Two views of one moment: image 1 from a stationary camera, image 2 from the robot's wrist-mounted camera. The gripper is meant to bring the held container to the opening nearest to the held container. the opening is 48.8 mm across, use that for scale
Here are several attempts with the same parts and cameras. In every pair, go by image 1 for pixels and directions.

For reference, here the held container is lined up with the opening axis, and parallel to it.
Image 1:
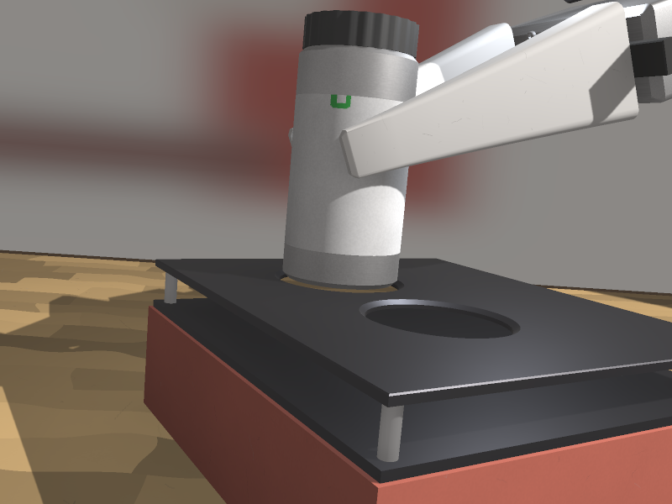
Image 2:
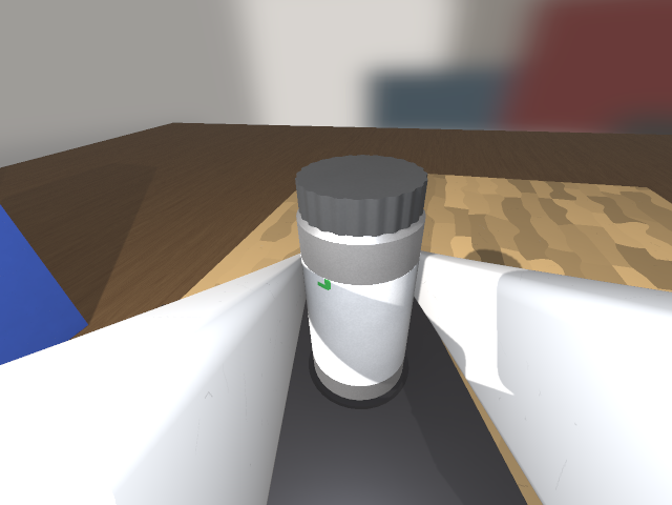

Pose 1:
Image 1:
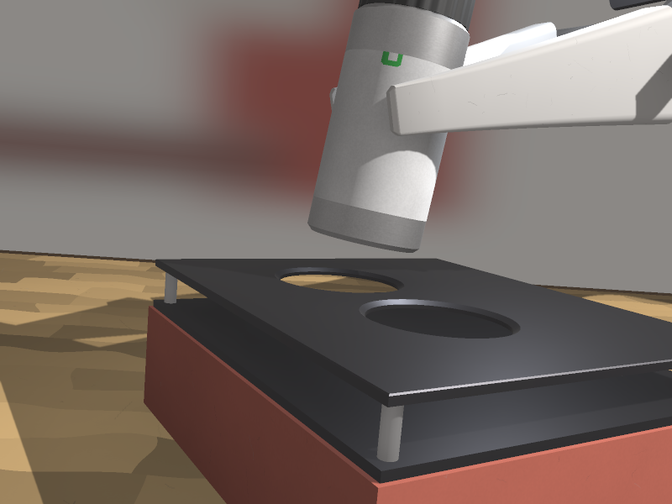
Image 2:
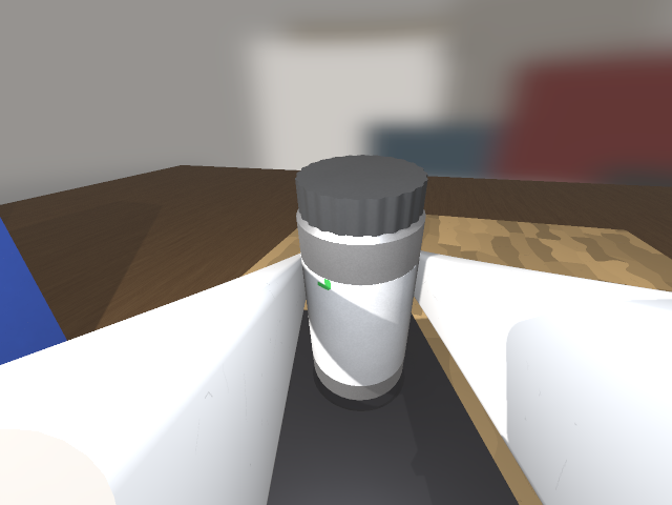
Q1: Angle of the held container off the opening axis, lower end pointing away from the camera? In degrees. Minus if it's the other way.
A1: -2.4
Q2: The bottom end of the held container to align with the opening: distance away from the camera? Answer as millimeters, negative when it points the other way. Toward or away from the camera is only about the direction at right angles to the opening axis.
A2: -3
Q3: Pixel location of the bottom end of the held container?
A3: (362, 240)
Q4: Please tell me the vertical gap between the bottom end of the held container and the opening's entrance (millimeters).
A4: 16

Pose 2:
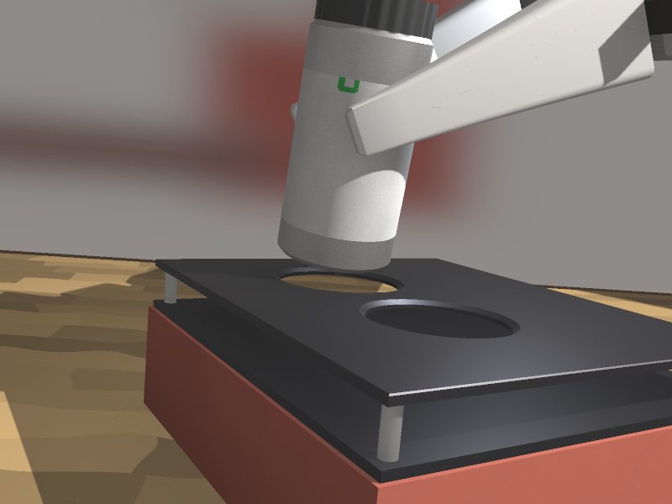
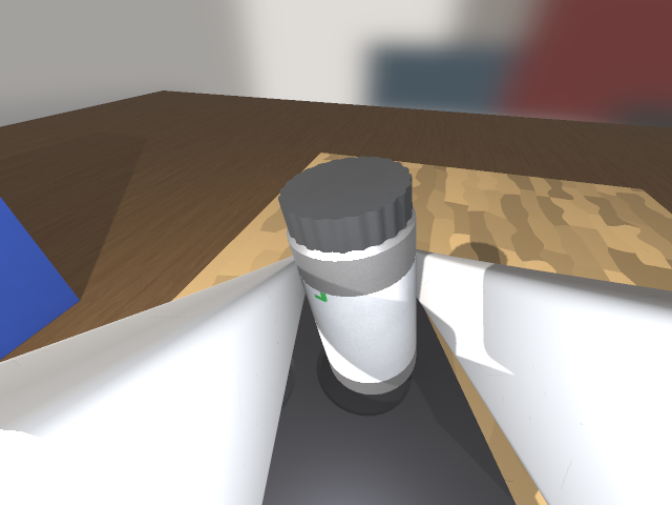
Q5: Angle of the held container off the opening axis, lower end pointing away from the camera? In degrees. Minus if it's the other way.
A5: 9.1
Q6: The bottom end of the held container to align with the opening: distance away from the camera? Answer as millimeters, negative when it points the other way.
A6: -3
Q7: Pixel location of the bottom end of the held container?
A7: (333, 254)
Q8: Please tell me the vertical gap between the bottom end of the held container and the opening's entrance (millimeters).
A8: 10

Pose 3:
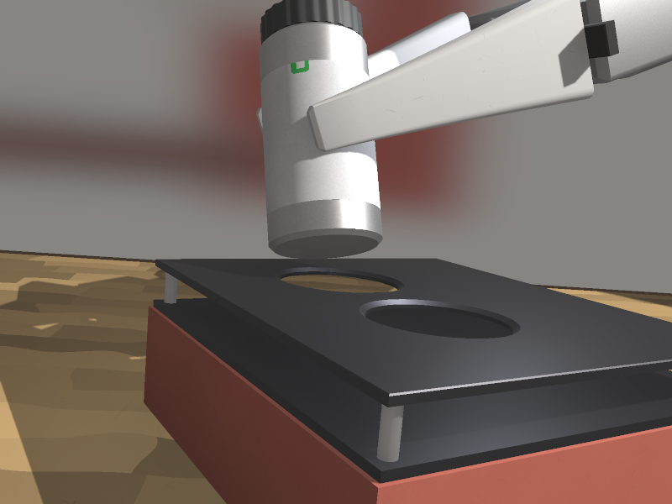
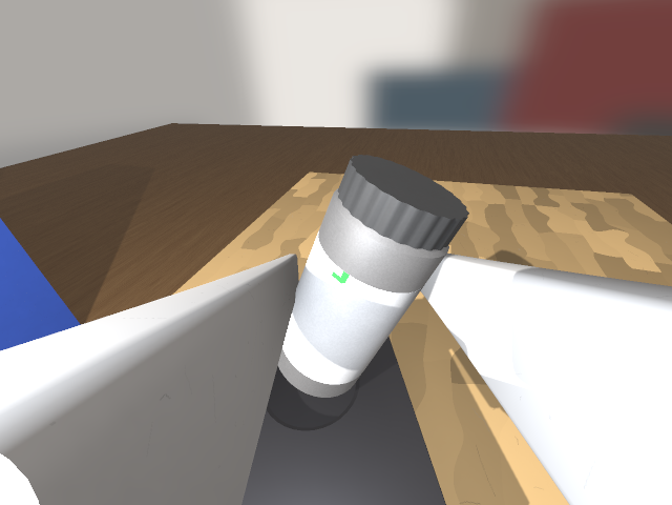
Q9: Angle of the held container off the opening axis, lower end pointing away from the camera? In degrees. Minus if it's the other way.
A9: -20.6
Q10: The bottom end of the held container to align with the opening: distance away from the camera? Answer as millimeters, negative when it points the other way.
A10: -2
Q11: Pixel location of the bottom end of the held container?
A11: (326, 247)
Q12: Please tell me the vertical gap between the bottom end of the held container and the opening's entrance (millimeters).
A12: 12
